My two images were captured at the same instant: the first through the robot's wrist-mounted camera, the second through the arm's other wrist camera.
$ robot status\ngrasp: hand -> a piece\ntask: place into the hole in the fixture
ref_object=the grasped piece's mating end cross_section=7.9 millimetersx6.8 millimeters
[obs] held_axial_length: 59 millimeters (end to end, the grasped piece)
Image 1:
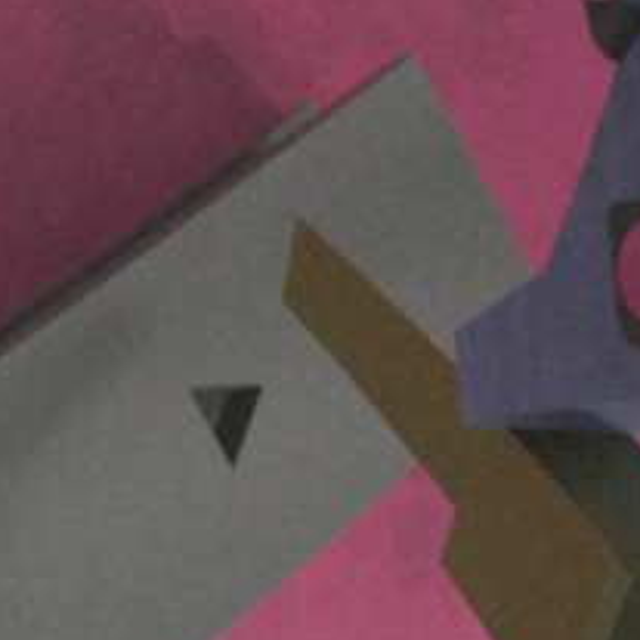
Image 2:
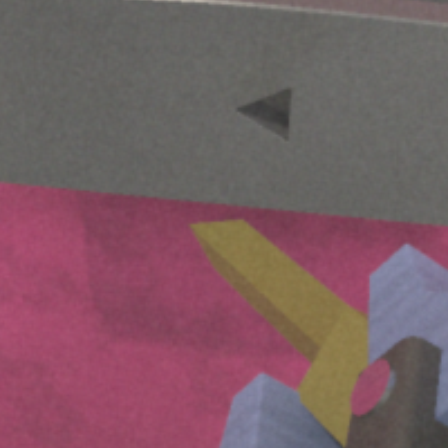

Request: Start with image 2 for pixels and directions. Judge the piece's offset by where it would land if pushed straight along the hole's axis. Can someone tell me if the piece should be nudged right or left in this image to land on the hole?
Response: It should be nudged right.

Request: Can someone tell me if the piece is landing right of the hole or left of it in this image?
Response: It's landing left of it.

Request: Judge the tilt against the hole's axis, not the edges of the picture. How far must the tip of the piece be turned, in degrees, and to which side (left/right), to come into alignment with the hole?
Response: 25 degrees, right

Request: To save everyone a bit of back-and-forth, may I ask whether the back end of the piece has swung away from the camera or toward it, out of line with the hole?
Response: Toward

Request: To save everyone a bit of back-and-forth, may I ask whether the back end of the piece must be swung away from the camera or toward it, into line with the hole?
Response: Away

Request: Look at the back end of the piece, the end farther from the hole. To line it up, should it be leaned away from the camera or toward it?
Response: Away

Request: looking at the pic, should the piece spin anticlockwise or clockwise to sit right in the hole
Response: anticlockwise

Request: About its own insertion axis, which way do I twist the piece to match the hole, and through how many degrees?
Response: Counterclockwise, through 34 degrees.

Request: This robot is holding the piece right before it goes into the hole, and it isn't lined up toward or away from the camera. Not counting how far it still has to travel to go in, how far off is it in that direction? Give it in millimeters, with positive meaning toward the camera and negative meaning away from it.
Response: -10.8 mm

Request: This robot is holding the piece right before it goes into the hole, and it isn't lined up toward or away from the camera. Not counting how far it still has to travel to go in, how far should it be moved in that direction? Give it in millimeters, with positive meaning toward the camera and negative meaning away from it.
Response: +10.8 mm
